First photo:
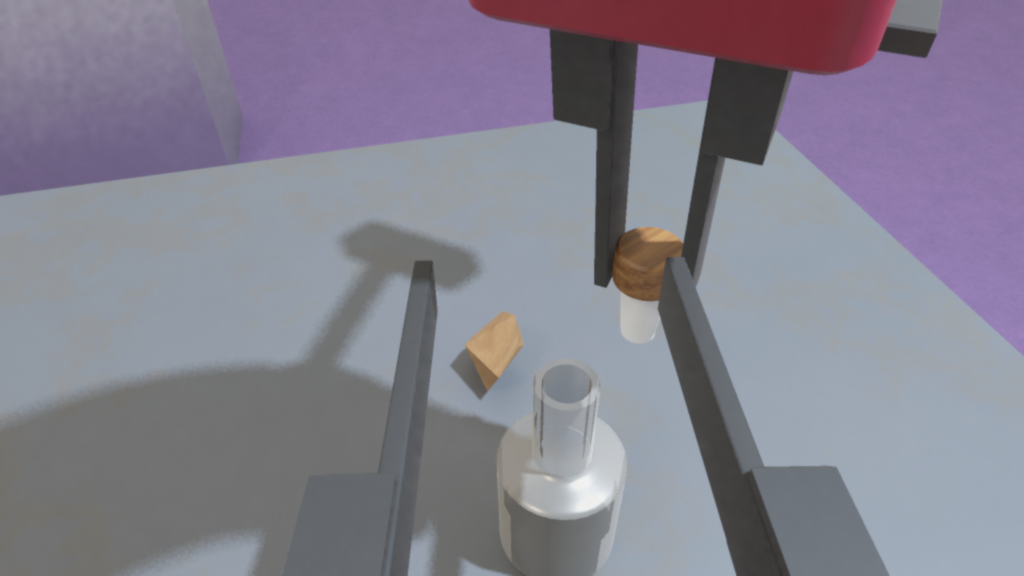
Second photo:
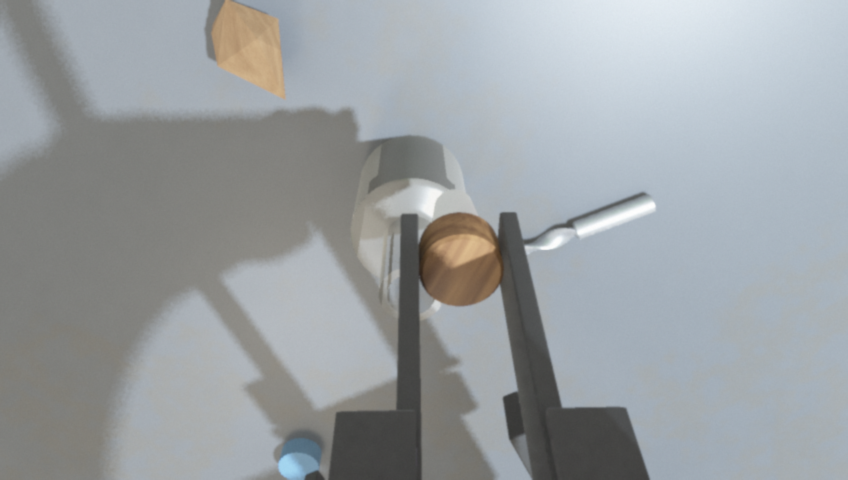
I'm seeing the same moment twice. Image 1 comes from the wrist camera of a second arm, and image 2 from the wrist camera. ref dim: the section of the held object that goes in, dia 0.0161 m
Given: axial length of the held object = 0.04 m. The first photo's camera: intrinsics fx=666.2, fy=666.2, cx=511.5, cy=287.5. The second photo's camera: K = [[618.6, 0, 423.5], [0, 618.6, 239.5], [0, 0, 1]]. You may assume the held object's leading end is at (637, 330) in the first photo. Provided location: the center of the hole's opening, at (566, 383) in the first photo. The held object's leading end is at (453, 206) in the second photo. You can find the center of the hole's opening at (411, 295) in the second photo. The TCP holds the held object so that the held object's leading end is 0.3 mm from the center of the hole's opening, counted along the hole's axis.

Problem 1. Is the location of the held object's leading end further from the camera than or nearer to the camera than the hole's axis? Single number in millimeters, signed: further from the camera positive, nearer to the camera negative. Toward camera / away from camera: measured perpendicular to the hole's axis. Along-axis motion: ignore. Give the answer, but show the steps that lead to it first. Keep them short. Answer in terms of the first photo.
The first photo: tip at (637, 330), hole at (566, 383)
The second photo: tip at (453, 206), hole at (411, 295)
Let g be the gap along the axis, d the offset away from the first photo's camera, and s the offset to the right in the first photo
s ≈ 22.1 mm
In the first photo it looks 20.9 mm out along the axis: 0.64 g + 0.77 d - 0.06 s = 20.9
In the second photo it looks -28.1 mm out along the axis: 0.54 g - 0.81 d - 0.23 s = -28.1
Solving: g = 0.3 mm, d = 28.6 mm
Final answer: 28.6
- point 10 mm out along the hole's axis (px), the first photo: (568, 363)
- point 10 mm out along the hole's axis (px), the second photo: (411, 311)
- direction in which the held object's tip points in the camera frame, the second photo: [-0.01, -0.49, 0.87]
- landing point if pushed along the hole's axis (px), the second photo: (453, 206)
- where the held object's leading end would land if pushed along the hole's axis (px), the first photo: (637, 331)

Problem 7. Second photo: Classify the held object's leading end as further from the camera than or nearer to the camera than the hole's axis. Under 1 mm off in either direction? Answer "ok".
nearer

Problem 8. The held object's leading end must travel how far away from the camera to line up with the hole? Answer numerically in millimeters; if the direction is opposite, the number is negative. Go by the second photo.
32.7
